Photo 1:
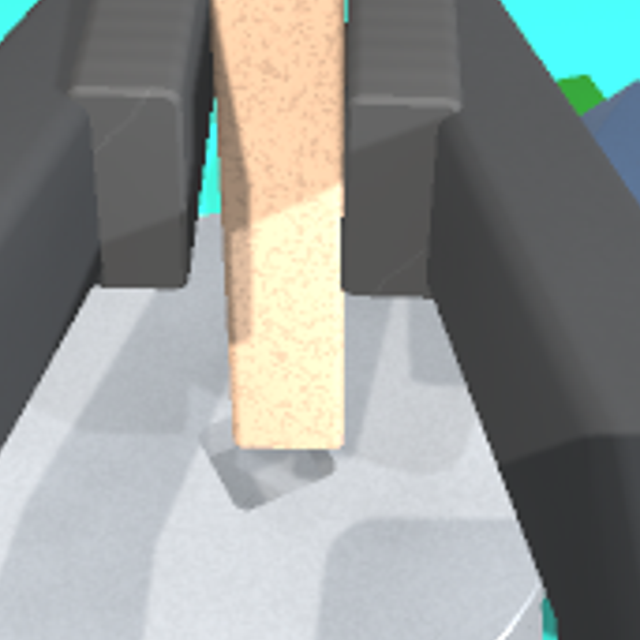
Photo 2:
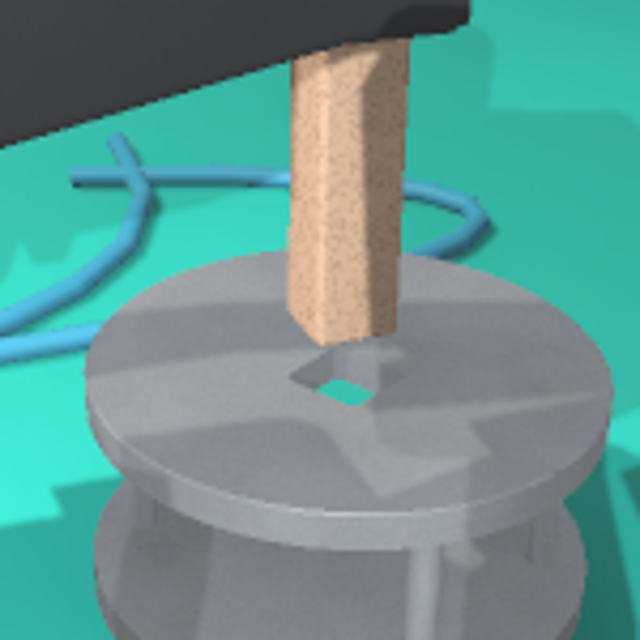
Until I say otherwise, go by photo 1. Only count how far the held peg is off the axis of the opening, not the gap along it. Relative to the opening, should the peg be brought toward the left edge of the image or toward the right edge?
It should be brought toward the left edge.

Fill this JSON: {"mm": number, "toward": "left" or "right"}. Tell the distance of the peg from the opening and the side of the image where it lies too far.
{"mm": 3.0, "toward": "right"}

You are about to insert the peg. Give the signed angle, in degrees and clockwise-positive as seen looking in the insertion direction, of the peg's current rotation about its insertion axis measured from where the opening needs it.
+29°

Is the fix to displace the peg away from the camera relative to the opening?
Yes

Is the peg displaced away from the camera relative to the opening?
No
